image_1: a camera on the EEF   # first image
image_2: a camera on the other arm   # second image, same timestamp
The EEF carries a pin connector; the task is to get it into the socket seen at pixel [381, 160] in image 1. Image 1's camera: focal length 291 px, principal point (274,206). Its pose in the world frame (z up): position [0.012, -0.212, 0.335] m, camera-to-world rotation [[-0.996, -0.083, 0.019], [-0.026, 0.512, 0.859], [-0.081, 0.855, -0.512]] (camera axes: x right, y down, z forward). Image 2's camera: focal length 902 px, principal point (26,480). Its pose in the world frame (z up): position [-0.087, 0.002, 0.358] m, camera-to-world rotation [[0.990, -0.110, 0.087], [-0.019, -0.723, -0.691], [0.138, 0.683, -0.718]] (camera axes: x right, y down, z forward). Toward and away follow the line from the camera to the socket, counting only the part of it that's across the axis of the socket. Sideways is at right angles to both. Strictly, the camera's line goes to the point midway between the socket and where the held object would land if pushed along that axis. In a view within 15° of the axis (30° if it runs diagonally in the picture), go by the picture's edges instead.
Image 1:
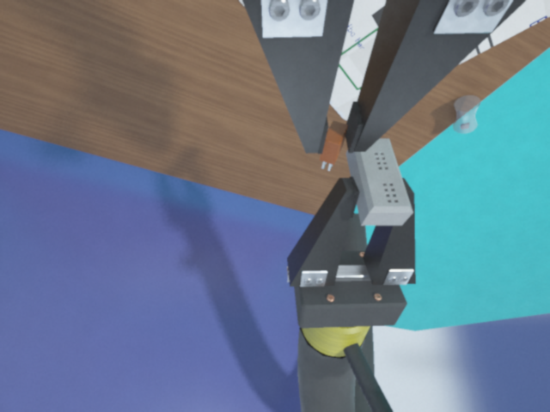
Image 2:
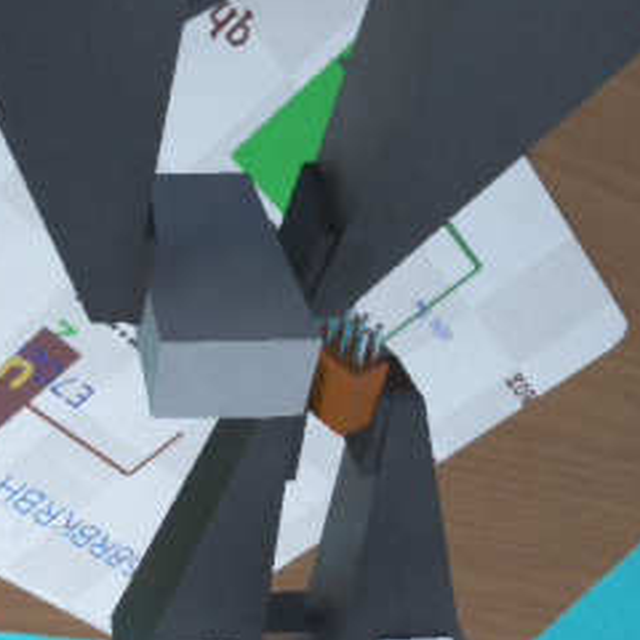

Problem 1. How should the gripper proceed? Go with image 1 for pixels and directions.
Tilt the pin connector's tail end 3° right, pivoting on its tip. Roll it 26° counterclockwise, as seen from its tail end. Shift the pin connector 0.0256 m right and 0.0150 m away from the camera. Then push it straight in.
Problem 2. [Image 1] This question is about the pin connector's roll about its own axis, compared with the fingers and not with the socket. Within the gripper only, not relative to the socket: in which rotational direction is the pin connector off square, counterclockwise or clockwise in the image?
Clockwise
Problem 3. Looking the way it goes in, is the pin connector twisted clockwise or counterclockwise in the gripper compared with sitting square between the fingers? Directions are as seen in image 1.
It's twisted clockwise in the gripper.
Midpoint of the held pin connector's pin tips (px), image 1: (329,162)
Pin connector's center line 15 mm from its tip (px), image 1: (333,142)
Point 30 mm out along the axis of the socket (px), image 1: (403,118)
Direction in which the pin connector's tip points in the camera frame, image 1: [0.00, 0.53, 0.85]
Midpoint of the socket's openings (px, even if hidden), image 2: (184,308)
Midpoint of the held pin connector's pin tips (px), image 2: (351,313)
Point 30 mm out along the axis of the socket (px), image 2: (166,434)
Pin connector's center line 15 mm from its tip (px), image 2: (335,379)
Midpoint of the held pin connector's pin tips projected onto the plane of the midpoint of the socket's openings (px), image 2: (352,310)
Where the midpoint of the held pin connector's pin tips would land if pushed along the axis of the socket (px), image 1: (328,162)
